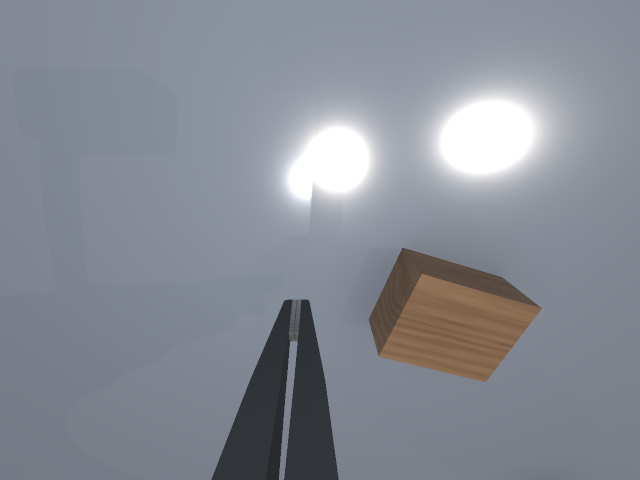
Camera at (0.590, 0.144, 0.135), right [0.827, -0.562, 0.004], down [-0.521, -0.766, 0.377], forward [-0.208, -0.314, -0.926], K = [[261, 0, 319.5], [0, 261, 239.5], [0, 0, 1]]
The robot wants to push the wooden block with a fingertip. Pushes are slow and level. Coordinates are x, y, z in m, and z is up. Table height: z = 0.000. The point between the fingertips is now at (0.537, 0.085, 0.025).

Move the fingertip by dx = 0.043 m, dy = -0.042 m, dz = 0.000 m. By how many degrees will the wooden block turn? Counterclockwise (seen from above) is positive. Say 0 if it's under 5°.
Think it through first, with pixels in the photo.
The push goes from (297, 302) to (411, 320).
In the photo, it goes mostly right.
The center of mass is at (443, 314). Projected to the push's height, it's at (452, 326).
The push's line passes through the center of mass.
Pushing right, through the center of mass, slides it with almost no turn.
Answer: 0

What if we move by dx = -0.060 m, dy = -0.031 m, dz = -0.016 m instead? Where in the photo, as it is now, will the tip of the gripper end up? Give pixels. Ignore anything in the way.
(252, 363)

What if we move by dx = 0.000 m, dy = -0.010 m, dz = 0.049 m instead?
(304, 408)

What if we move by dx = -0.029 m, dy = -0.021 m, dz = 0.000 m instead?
(278, 353)
